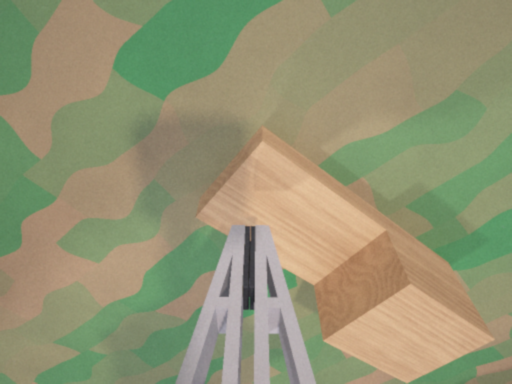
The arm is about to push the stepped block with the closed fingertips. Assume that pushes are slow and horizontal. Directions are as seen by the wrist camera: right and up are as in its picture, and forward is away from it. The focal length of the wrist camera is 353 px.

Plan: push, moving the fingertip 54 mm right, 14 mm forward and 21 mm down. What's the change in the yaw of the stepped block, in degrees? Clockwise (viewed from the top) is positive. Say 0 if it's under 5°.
12

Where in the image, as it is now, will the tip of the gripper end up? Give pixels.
(401, 290)

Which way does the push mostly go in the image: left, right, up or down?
right

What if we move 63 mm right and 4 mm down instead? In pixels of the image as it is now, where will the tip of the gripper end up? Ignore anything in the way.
(447, 249)

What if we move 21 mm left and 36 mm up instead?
(185, 123)

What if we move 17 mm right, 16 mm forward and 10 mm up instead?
(298, 204)
